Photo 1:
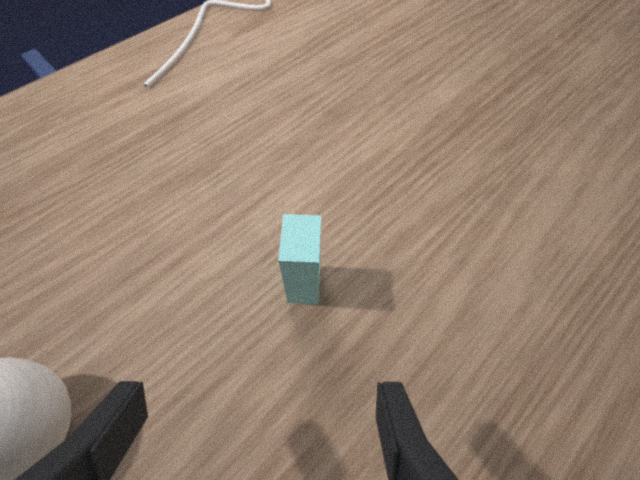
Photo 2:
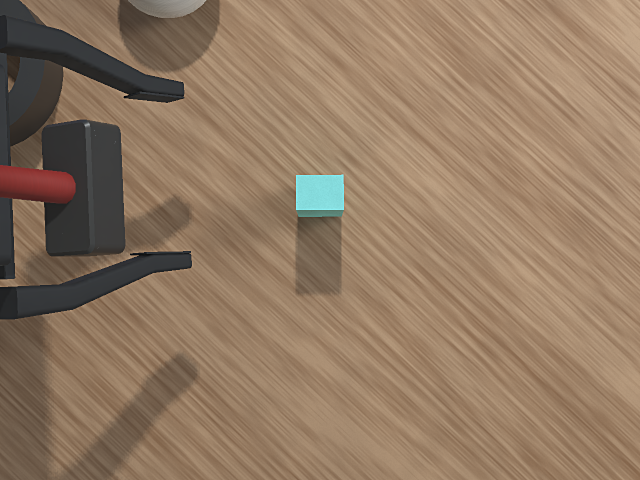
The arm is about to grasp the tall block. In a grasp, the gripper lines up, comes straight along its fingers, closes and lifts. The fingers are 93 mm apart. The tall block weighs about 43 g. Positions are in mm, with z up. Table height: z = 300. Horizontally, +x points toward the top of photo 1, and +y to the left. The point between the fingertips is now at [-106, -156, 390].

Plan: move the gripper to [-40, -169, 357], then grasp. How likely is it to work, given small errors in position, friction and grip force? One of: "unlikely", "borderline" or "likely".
borderline

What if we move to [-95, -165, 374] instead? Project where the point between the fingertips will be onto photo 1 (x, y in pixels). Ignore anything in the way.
[287, 376]

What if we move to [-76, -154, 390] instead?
[261, 324]

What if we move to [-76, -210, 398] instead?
[392, 319]

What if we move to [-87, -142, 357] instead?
[246, 363]
